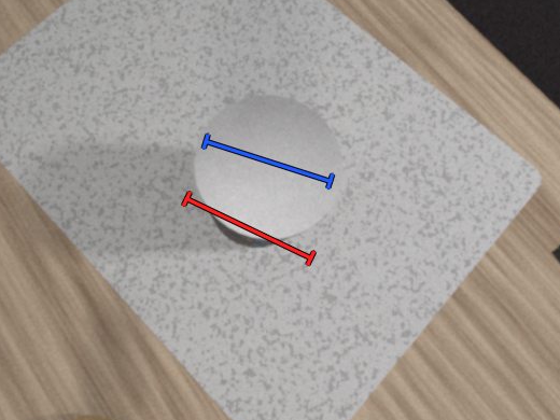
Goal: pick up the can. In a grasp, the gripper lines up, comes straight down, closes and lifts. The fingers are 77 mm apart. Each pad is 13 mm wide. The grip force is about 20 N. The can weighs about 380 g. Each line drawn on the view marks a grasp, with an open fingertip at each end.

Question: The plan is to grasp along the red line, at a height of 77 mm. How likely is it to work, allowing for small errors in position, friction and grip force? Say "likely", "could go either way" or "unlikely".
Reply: unlikely
